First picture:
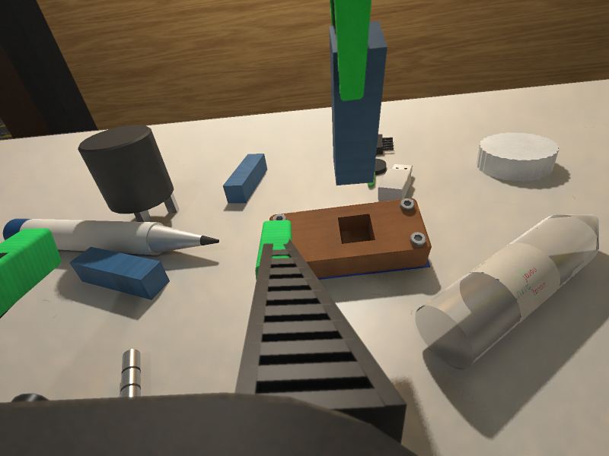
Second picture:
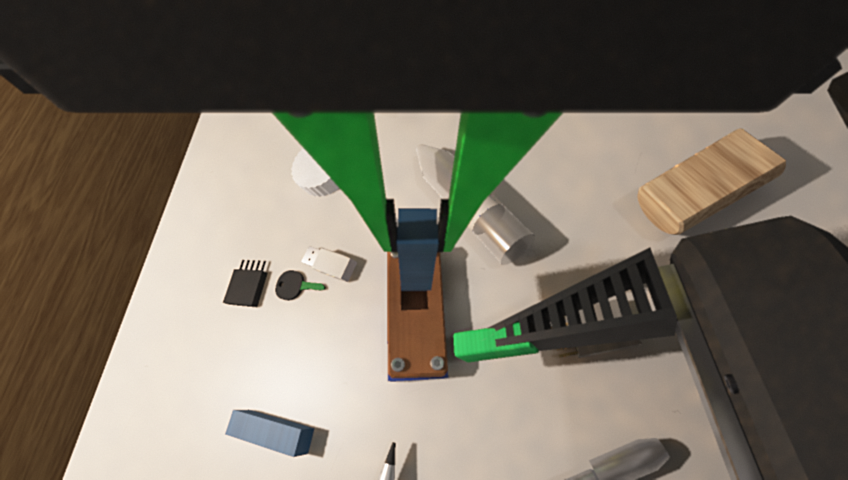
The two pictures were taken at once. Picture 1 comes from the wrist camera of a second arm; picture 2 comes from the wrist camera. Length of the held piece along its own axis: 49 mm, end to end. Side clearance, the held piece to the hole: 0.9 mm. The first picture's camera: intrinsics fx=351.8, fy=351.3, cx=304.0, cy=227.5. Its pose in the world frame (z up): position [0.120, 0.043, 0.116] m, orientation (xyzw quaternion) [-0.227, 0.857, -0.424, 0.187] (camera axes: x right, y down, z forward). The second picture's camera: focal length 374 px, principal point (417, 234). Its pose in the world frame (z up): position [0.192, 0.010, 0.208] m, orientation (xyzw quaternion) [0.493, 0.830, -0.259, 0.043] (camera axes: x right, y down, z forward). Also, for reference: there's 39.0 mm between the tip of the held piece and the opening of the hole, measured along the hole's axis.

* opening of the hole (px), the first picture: (355, 228)
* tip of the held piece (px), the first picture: (352, 170)
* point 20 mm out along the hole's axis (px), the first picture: (356, 200)
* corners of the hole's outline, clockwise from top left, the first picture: (337, 217), (369, 213), (375, 240), (341, 243)
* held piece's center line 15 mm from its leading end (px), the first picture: (353, 139)
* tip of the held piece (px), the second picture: (416, 276)
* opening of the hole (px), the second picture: (414, 296)
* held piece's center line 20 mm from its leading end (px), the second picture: (416, 259)
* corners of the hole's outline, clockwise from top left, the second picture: (400, 283), (427, 282), (428, 309), (400, 310)
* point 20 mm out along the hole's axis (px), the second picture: (414, 285)
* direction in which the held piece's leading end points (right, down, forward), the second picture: [-0.01, 0.44, 0.90]
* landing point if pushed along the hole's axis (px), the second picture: (416, 299)
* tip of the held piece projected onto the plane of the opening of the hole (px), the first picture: (352, 230)
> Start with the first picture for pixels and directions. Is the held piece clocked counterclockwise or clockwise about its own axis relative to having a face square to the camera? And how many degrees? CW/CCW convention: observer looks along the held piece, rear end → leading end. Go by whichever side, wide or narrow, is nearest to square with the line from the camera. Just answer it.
8° counterclockwise
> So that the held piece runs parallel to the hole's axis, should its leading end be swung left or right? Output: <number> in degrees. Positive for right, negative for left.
1
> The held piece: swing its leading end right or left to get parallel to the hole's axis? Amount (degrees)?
1° right
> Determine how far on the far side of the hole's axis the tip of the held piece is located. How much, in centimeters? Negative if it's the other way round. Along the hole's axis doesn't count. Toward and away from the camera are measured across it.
-0.1
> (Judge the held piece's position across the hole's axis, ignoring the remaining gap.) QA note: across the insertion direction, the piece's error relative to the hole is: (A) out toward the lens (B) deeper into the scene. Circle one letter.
A
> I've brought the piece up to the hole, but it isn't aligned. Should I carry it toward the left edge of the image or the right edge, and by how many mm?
The right edge, 1 mm
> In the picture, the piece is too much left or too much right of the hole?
Too much left
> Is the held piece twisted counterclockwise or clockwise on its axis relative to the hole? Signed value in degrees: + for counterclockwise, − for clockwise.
-2
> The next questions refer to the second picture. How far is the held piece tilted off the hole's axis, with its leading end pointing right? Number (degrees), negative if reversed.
-1
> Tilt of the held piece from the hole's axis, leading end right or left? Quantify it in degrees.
1° left
